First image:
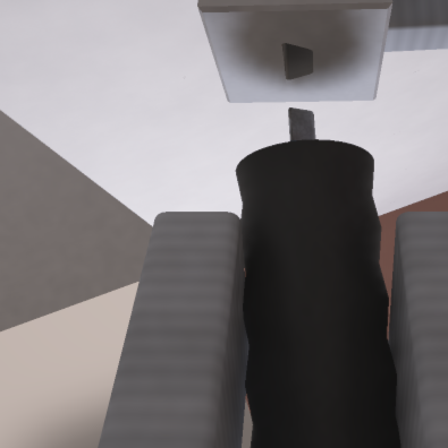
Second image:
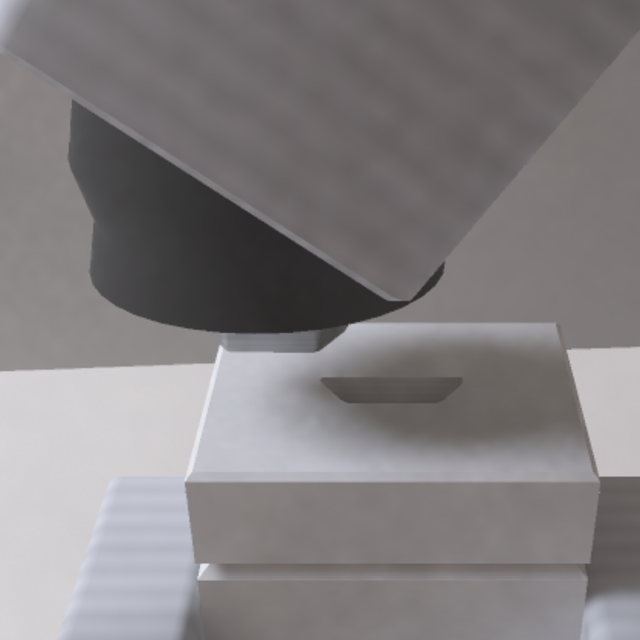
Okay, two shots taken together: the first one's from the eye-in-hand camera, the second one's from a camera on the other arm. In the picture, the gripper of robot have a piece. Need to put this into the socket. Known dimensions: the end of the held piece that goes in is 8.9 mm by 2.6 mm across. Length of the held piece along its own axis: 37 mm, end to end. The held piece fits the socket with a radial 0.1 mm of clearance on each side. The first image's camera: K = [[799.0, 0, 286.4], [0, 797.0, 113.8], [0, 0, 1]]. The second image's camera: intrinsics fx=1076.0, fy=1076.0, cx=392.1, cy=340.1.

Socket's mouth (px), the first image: (298, 62)
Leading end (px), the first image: (301, 120)
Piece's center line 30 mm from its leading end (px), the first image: (323, 420)
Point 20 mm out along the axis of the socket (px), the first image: (300, 262)
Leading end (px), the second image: (274, 340)
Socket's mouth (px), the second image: (392, 389)
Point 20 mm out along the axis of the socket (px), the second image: (392, 73)
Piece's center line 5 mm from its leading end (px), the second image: (269, 269)
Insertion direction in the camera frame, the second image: [0.00, 0.85, 0.53]
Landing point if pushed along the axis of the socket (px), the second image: (277, 390)
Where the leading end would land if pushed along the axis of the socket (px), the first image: (301, 88)
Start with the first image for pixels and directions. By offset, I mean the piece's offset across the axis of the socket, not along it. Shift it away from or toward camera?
Toward
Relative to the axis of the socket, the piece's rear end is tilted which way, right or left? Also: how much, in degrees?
Right, 4°
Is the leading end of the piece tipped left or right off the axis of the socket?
Left
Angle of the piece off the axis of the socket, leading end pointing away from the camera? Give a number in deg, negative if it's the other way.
0
